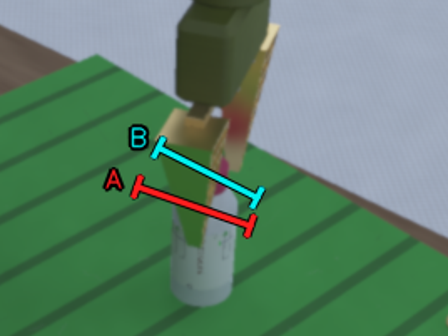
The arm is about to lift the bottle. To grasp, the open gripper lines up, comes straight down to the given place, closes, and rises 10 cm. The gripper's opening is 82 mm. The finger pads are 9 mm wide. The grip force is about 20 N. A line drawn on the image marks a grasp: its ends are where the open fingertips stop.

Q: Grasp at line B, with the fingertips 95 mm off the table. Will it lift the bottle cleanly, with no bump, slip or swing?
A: Yes
